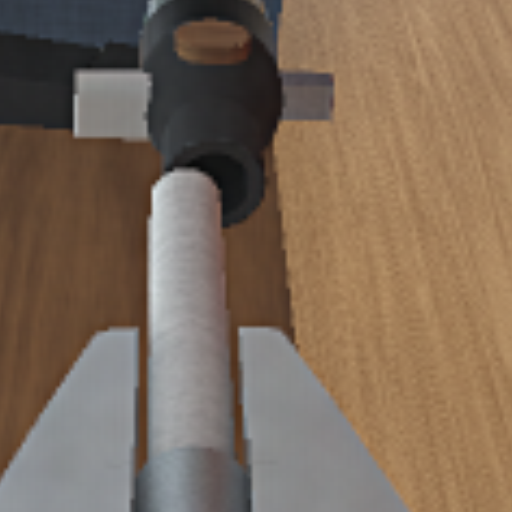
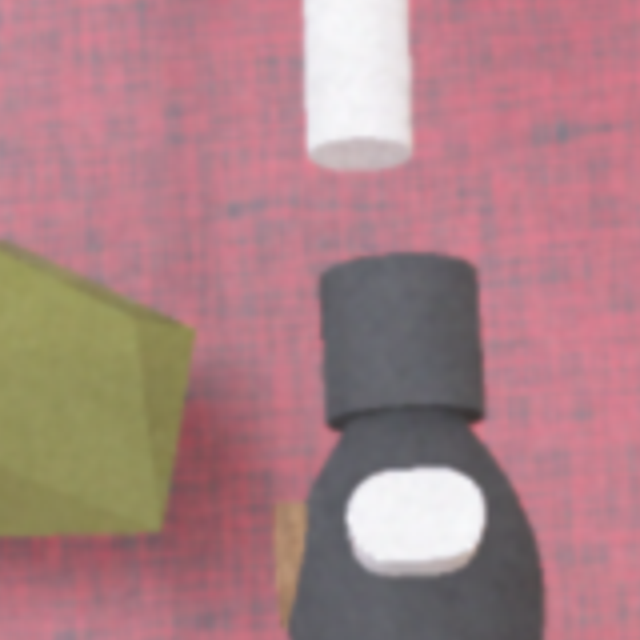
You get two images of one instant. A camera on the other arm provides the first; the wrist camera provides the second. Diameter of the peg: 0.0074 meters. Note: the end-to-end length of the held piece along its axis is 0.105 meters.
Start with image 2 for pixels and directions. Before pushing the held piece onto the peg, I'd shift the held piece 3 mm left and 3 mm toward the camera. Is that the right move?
Yes. It's already straight, so go ahead.
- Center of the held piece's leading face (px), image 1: (214, 184)
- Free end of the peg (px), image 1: (185, 199)
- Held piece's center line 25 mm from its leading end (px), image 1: (209, 91)
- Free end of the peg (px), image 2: (359, 153)
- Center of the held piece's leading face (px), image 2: (398, 273)
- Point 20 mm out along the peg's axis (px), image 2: (366, 428)
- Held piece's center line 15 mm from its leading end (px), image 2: (408, 476)
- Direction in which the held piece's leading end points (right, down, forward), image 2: [-0.05, -0.99, 0.13]
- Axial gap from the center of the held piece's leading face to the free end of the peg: 8 mm
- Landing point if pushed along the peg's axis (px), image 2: (395, 168)
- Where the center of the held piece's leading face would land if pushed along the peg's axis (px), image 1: (216, 220)

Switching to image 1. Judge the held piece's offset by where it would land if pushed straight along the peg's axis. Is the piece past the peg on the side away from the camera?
Yes

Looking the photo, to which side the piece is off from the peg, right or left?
Right

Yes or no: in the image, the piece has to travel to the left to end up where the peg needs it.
Yes
